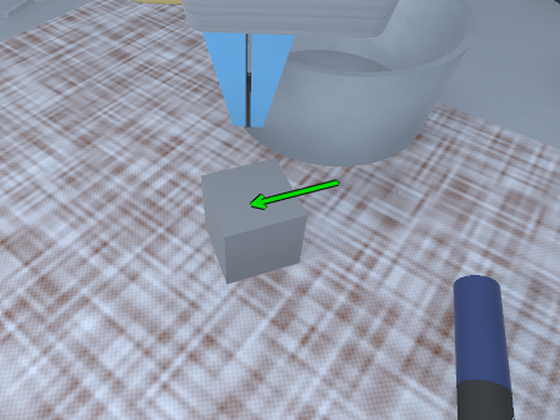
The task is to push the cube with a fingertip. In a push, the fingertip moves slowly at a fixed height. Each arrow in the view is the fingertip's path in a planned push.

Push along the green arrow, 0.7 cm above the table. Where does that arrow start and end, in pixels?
From (336, 182) to (253, 204)

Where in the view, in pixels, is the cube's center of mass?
(251, 220)

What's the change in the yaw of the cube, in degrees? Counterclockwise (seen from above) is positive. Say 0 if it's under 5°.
42
